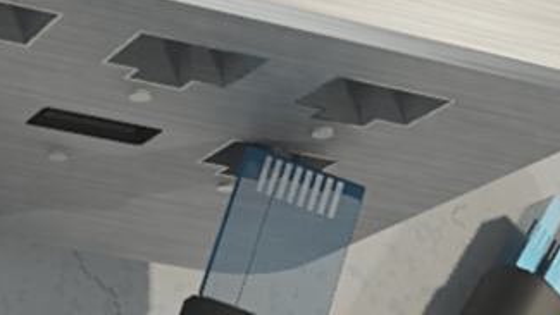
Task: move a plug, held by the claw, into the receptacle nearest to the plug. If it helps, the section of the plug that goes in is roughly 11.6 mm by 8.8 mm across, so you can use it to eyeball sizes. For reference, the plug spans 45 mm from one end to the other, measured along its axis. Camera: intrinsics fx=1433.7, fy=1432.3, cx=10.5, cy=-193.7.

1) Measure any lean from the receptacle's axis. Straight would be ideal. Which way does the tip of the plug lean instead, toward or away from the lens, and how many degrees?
Toward the lens, 5°
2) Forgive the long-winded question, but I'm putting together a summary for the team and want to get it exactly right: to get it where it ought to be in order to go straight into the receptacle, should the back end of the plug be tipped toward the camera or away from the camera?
Toward
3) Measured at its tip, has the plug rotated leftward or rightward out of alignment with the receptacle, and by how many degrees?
Rightward, 21°
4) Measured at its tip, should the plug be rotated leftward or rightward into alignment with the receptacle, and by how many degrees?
Leftward, 21°
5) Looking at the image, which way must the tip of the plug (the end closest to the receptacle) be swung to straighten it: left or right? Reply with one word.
left
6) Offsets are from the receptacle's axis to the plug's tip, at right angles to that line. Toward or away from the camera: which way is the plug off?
Toward the camera
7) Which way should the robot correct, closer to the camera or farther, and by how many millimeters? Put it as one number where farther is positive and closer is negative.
+3 mm
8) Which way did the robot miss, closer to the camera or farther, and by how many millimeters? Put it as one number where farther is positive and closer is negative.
-3 mm
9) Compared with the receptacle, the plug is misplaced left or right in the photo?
Right
